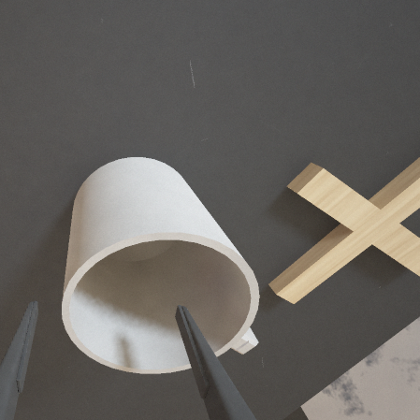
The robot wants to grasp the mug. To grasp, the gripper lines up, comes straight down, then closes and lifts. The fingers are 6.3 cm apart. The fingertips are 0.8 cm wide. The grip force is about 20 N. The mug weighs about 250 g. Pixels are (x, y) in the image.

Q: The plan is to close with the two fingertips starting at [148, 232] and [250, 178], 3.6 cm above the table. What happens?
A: It's held firmly, and lifts cleanly.
